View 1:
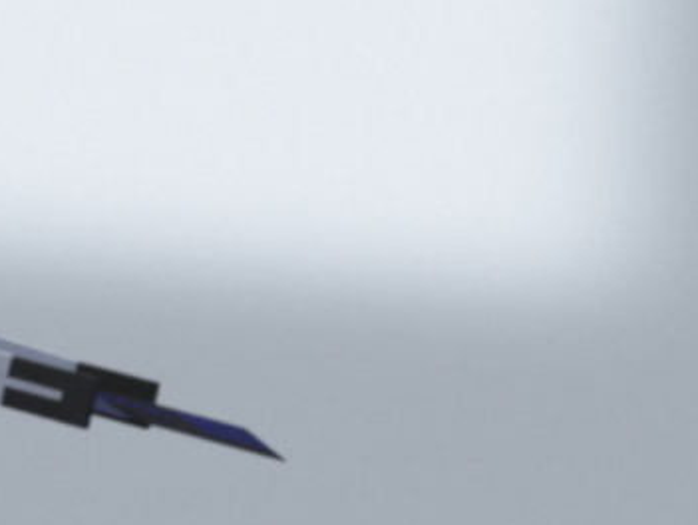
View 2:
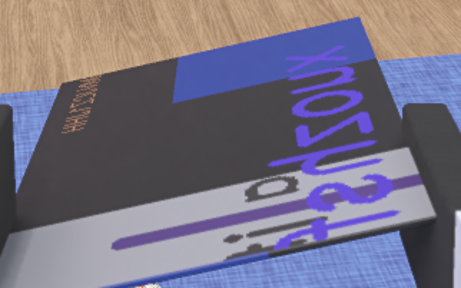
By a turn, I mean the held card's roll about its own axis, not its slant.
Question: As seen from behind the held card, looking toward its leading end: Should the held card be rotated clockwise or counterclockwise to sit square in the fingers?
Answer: clockwise

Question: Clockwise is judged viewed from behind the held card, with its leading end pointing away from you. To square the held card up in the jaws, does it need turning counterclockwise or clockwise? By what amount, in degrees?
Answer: 13° clockwise

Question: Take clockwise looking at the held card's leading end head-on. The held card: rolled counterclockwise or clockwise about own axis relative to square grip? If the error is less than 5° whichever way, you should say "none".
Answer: clockwise

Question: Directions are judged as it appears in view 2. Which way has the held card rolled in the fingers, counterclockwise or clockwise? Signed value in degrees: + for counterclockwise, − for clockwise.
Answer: 13
